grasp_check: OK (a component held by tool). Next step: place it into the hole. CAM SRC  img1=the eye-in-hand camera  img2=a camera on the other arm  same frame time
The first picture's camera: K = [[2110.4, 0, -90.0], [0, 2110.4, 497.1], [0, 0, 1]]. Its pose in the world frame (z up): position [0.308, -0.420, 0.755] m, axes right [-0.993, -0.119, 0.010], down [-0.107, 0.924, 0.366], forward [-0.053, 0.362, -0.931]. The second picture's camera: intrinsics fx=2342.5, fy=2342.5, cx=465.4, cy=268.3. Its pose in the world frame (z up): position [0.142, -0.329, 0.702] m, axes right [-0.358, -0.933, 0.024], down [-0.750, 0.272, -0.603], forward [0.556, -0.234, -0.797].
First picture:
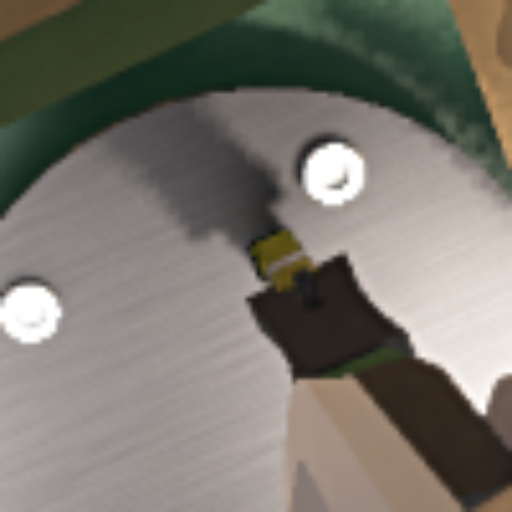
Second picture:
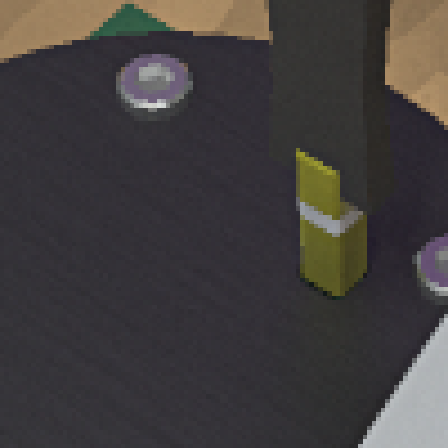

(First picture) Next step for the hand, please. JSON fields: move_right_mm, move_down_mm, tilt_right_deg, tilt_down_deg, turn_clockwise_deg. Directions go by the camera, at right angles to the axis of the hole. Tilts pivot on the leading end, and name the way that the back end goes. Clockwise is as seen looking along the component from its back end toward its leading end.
{"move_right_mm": -0.3, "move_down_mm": 0.1, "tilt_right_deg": 0, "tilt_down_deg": 0, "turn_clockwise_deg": 1}

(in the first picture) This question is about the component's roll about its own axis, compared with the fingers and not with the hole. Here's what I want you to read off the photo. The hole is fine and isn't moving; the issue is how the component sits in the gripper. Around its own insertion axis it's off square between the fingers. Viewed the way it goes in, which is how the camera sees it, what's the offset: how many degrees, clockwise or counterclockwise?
25 degrees counterclockwise

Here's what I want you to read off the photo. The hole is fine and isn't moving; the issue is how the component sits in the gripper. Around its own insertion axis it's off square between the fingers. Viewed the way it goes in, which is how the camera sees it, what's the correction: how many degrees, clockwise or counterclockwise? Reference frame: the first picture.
25 degrees clockwise

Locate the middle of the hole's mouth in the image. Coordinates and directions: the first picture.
[275, 255]

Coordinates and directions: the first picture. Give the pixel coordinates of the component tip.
[278, 255]

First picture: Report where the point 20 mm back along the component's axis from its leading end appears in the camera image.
[313, 308]

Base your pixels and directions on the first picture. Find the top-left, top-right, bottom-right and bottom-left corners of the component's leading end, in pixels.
[249, 245], [290, 226], [306, 265], [266, 283]

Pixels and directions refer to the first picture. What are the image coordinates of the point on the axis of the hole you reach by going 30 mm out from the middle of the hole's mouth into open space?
[330, 339]

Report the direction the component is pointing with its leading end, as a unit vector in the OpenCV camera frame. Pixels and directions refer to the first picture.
[-0.01, -0.37, 0.93]

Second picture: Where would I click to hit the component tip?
[335, 271]

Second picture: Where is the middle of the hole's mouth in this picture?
[333, 270]

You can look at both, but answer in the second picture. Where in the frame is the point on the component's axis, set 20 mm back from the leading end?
[330, 122]

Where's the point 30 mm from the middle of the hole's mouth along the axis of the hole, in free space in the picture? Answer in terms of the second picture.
[325, 37]

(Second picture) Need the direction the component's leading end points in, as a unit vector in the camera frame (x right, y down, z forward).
[-0.02, 0.60, 0.80]

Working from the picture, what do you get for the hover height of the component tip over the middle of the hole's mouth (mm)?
0.1

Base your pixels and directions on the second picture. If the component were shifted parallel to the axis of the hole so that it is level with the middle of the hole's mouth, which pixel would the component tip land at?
[335, 272]

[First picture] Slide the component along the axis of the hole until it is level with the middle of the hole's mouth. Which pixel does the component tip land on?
[278, 255]

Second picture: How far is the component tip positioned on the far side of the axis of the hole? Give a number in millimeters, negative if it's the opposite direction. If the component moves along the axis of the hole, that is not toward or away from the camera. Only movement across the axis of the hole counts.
-0.2
